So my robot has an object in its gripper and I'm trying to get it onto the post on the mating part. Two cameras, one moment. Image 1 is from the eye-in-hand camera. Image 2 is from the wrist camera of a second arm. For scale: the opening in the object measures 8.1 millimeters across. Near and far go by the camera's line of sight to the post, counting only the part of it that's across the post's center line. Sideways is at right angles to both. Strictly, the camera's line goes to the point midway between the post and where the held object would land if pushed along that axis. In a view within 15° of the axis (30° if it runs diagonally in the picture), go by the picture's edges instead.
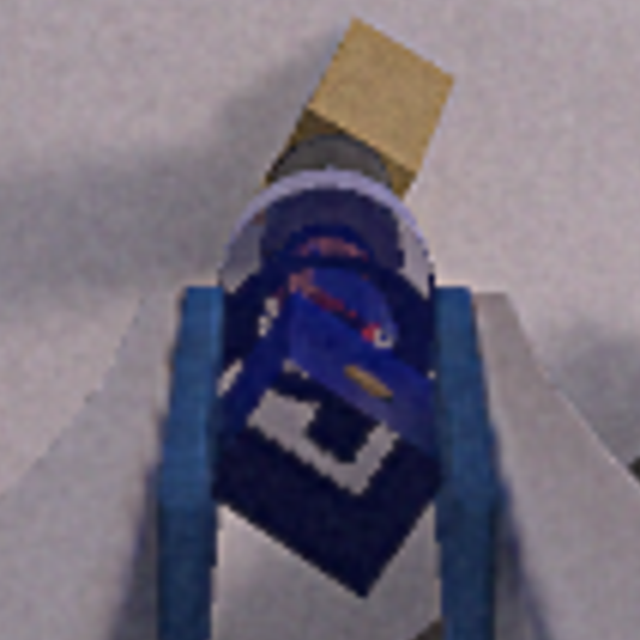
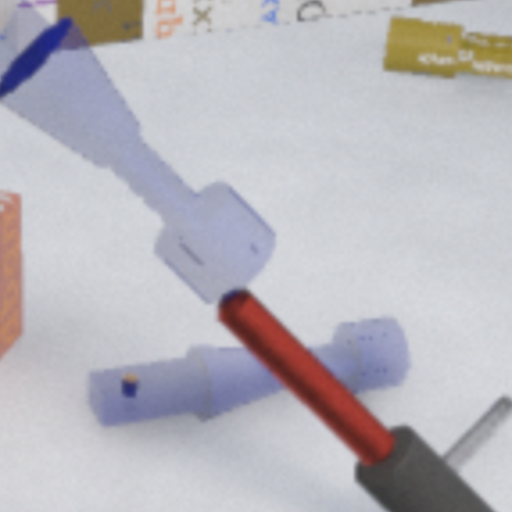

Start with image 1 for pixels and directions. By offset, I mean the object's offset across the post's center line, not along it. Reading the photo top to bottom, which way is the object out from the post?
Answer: Toward the top
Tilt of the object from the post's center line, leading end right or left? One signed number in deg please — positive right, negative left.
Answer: 0
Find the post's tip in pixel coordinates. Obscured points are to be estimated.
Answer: [332, 336]
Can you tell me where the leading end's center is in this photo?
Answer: [326, 272]
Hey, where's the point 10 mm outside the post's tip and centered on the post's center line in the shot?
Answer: [332, 359]
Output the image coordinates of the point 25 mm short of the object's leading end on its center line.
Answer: [326, 325]
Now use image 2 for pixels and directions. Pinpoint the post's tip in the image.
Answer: [227, 299]
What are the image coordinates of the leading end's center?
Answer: [239, 267]
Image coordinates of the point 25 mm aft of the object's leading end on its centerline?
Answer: [137, 164]
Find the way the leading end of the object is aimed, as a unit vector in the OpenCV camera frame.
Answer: [0.68, 0.61, 0.41]
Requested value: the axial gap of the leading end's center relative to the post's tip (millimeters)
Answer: 2
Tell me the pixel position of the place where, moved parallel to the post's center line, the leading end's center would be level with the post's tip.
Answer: [246, 274]
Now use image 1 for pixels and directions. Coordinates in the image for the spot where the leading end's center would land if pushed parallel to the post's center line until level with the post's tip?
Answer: [326, 268]
